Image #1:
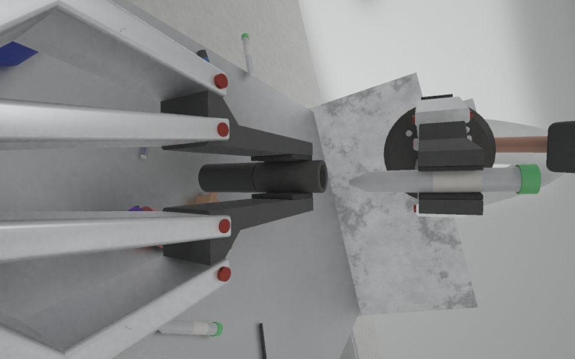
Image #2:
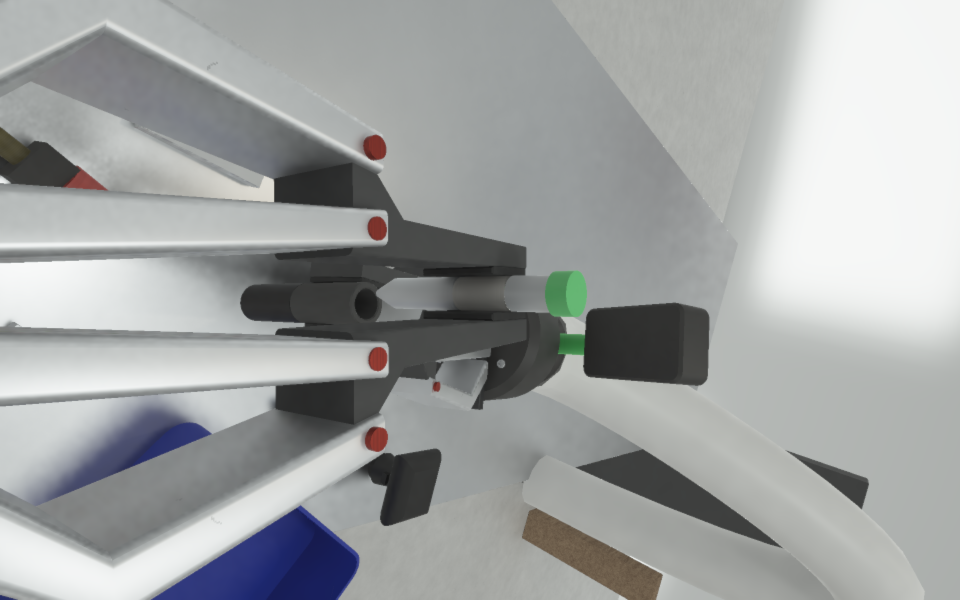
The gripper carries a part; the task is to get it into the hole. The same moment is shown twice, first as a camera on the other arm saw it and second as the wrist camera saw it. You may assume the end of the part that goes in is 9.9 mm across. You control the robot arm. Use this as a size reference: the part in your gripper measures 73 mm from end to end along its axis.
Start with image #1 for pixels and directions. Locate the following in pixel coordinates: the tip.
(349, 182)

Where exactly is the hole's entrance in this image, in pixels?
(323, 176)

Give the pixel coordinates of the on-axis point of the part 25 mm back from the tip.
(405, 181)

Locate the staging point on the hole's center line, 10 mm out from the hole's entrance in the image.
(344, 176)

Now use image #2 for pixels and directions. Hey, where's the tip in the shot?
(378, 293)

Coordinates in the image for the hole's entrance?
(367, 304)

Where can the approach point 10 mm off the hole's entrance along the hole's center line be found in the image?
(387, 304)

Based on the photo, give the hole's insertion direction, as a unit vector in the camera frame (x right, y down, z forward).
[-0.83, 0.00, 0.57]

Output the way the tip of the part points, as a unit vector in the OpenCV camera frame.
[-0.81, -0.01, 0.59]

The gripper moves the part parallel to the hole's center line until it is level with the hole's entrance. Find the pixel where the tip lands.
(356, 293)

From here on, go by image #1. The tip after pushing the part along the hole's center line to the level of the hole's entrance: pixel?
(326, 182)

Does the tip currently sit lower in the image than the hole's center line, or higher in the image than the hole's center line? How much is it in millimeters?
2.9 mm lower

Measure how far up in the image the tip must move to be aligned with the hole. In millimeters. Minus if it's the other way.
2.9

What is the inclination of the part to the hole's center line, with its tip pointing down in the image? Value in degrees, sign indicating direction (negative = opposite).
1

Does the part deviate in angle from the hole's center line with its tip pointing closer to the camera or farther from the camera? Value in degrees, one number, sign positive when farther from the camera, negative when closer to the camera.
-2

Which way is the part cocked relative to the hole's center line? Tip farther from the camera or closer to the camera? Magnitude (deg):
2° closer

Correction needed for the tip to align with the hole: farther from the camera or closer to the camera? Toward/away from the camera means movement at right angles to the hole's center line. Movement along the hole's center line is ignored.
closer
